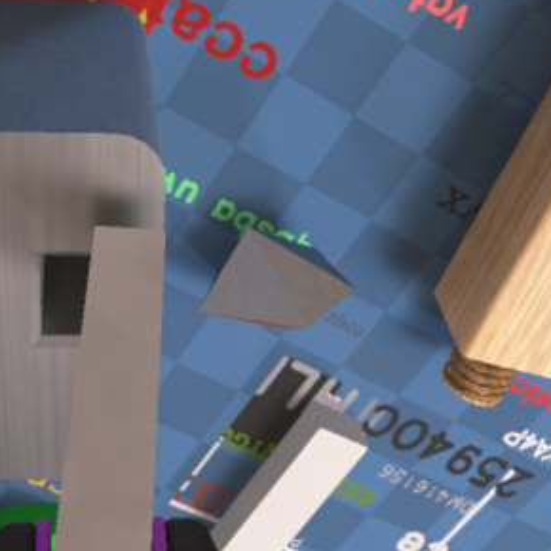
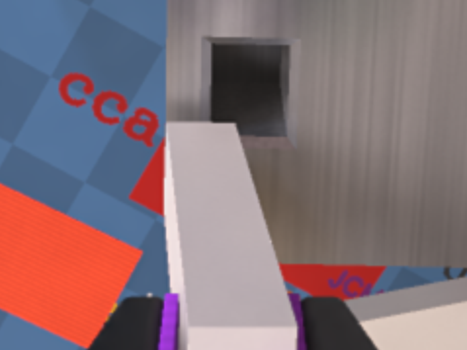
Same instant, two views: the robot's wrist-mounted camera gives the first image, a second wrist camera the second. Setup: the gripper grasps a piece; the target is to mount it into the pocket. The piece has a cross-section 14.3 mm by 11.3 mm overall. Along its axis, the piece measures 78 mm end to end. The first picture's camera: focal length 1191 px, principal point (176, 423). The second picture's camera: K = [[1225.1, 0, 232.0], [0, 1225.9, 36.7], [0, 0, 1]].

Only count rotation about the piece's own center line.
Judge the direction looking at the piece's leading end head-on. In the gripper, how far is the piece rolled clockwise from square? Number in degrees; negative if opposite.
-2
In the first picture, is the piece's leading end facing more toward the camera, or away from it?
Away
